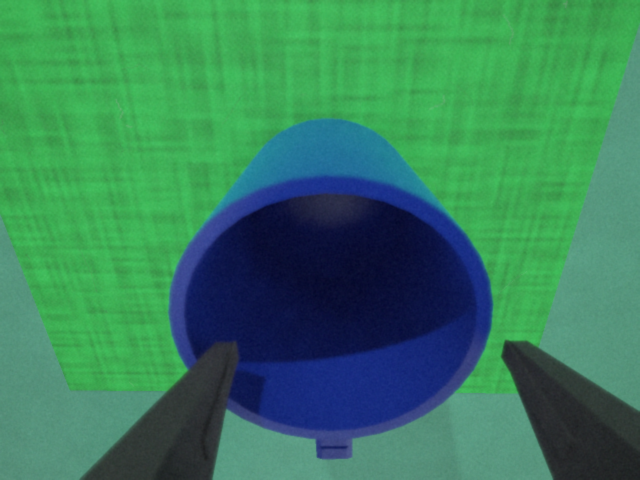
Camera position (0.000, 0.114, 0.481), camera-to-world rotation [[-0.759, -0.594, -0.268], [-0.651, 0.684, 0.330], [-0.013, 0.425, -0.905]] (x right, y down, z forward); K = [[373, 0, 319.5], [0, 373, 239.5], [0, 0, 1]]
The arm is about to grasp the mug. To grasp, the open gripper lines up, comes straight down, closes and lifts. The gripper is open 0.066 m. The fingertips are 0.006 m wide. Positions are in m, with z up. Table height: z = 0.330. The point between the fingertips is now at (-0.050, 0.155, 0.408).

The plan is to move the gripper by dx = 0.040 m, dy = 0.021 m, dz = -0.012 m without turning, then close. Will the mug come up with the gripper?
Yes

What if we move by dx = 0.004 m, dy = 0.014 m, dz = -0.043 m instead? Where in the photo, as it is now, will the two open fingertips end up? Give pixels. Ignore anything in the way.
(232, 285) and (413, 283)
